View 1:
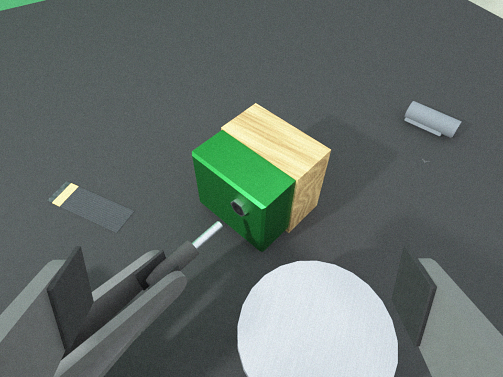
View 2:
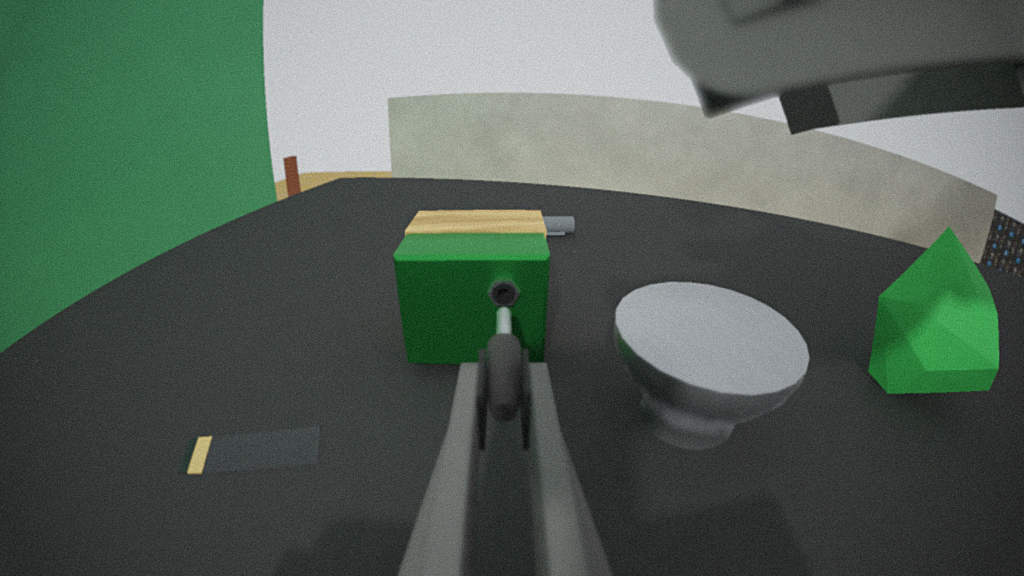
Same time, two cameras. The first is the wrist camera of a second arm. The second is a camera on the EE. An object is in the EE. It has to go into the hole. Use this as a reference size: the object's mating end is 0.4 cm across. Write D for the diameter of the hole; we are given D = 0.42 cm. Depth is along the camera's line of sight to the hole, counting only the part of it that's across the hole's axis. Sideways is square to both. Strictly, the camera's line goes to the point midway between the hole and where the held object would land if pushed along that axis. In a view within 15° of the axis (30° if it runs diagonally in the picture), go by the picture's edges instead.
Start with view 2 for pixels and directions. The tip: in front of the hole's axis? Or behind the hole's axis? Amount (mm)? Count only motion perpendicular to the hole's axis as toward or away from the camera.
0.1 mm behind

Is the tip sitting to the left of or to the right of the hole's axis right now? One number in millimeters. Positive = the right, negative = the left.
0.0
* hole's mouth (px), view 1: (237, 209)
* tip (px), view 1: (220, 223)
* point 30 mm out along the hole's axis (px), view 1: (192, 248)
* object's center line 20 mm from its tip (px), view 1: (189, 250)
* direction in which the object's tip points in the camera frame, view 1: [0.68, -0.58, 0.45]
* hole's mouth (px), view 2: (503, 294)
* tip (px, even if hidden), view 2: (503, 312)
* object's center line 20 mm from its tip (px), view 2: (503, 351)
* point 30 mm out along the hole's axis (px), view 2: (503, 346)
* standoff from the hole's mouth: 11.8 mm
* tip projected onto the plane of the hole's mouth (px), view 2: (503, 294)
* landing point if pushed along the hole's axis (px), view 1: (237, 209)
